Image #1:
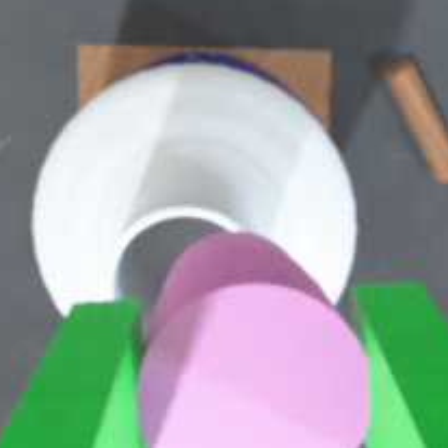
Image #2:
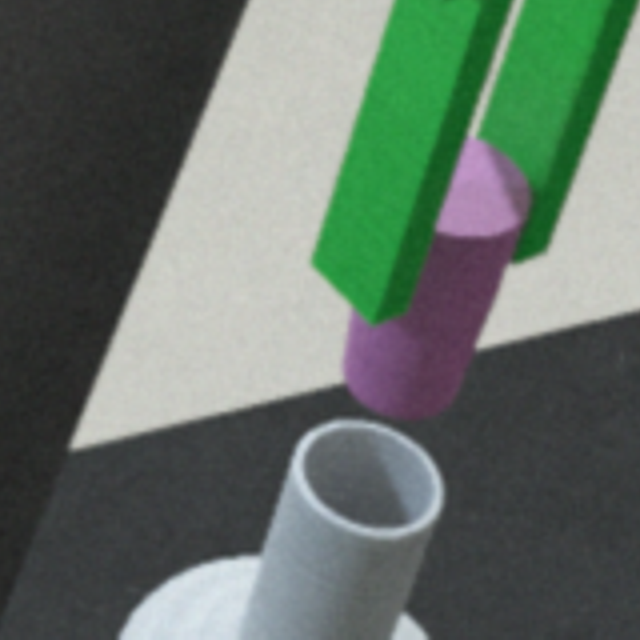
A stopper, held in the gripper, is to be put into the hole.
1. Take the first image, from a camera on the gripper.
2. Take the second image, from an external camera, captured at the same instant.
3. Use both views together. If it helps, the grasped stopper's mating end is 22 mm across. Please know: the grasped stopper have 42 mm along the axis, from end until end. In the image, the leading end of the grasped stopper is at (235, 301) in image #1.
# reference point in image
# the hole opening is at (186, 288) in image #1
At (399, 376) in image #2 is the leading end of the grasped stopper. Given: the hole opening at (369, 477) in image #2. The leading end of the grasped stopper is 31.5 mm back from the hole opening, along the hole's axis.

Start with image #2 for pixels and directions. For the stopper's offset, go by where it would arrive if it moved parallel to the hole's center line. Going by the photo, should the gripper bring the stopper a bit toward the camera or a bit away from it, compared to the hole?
A bit away from the camera, 9 mm.

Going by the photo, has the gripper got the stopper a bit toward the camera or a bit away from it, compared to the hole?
A bit toward the camera, 9 mm.

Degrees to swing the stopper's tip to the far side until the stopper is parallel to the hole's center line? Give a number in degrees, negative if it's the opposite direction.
-1

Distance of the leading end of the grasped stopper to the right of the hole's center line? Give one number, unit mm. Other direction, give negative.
-1

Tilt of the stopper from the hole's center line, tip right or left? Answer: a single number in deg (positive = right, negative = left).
2
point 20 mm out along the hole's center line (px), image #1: (181, 318)
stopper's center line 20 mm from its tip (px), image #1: (243, 341)
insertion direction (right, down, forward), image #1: [-0.06, -0.26, 0.96]
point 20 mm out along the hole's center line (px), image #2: (398, 392)
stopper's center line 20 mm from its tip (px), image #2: (425, 285)
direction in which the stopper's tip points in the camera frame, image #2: [-0.16, 0.82, 0.55]
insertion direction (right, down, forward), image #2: [-0.20, 0.82, 0.54]
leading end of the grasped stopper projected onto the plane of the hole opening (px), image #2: (352, 512)
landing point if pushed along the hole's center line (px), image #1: (234, 256)
